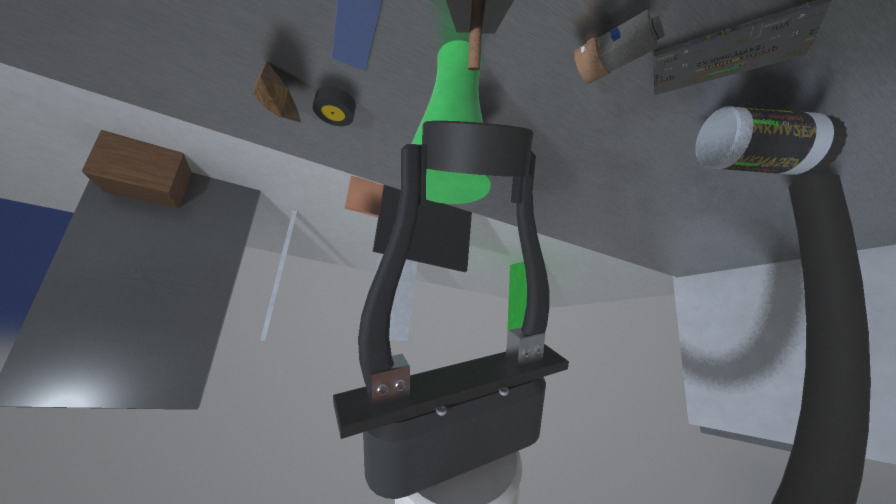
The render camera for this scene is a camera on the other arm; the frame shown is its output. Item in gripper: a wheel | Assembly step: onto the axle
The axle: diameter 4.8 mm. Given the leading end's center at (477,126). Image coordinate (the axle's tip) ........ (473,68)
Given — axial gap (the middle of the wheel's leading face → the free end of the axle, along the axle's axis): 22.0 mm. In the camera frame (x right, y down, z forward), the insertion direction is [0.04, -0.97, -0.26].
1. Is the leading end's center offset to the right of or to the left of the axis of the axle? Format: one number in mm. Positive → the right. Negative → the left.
2.9
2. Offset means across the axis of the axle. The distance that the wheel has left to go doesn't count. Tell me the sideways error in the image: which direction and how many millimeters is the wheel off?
Right, 2.9 mm
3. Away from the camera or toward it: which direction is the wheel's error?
Toward the camera.
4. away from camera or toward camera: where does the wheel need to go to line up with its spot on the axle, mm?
away from camera, 2.6 mm
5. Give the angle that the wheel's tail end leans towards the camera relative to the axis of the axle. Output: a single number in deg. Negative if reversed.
-2
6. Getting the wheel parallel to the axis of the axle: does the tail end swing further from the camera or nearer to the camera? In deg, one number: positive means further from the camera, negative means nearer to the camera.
-2
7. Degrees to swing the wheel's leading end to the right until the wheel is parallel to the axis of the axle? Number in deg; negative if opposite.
-2
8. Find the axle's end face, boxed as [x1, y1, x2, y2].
[467, 67, 479, 70]
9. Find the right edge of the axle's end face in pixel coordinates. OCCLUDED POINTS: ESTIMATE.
(479,69)
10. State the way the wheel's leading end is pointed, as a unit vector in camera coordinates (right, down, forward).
[0.08, -0.95, -0.29]
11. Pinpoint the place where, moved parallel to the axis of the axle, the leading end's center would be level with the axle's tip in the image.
(481,67)
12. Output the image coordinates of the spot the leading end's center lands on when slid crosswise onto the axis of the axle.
(471,127)
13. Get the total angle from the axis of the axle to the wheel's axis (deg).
3
